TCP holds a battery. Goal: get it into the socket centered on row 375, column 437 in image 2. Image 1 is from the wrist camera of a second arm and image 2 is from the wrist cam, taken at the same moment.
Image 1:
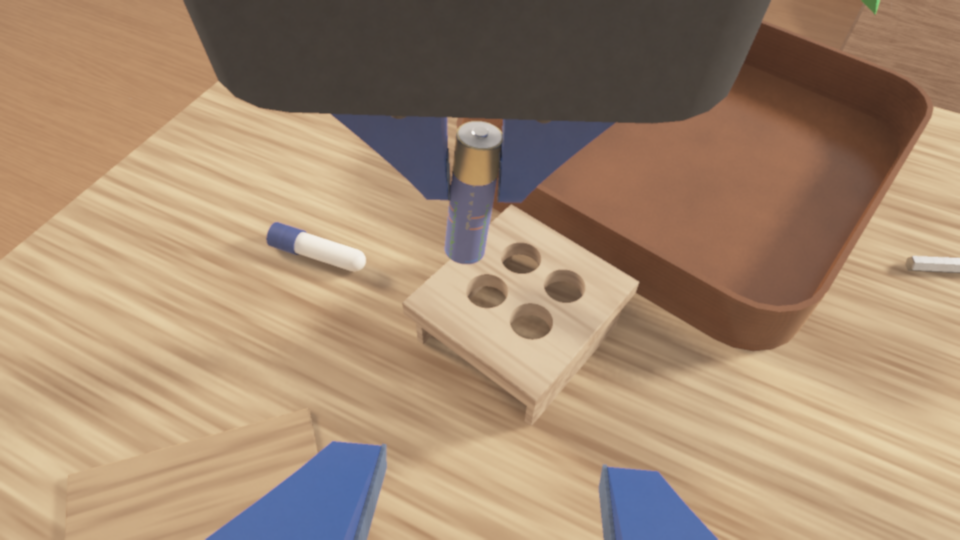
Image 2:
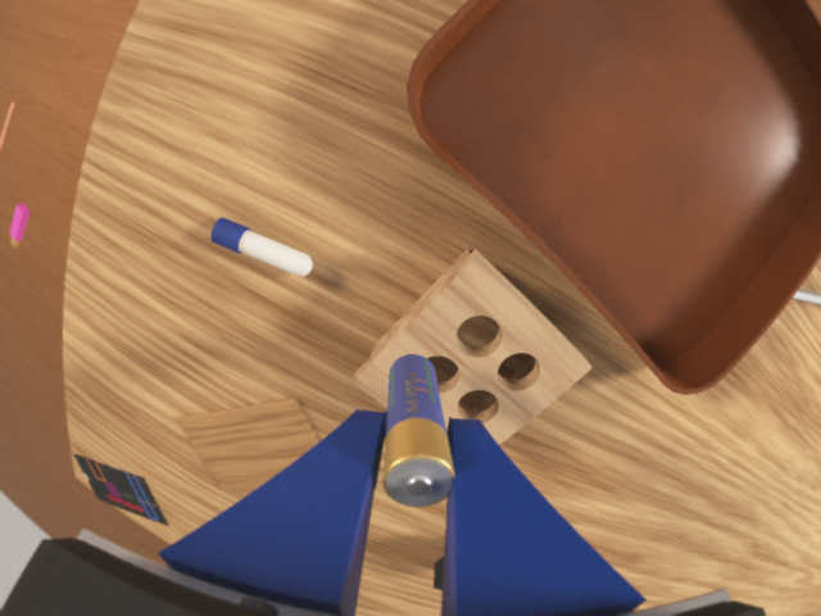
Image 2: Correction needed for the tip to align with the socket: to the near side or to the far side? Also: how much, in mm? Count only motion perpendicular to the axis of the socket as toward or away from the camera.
Far side, 7.5 mm
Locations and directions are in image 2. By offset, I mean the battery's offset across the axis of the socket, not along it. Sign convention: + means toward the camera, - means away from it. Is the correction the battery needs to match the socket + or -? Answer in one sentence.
The correction is -.
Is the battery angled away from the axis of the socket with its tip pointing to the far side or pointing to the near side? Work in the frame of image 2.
Far side
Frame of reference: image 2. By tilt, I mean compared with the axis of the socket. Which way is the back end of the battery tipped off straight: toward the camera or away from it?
The back end is tipped toward the camera.
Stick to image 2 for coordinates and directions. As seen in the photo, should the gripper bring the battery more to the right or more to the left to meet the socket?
It should bring it more to the right.
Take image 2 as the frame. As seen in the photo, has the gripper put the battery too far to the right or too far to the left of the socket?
It has put it too far to the left.
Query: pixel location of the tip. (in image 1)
(464, 250)
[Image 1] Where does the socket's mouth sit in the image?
(487, 290)
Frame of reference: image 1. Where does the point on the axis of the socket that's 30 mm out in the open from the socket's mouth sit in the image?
(489, 237)
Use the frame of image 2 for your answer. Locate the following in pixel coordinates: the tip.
(412, 374)
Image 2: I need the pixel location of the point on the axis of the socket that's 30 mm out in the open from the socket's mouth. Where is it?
(436, 428)
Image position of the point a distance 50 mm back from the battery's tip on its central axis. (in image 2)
(419, 484)
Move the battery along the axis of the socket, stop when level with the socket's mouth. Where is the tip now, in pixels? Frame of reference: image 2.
(415, 354)
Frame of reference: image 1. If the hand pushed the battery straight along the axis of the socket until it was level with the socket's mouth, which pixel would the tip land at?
(464, 273)
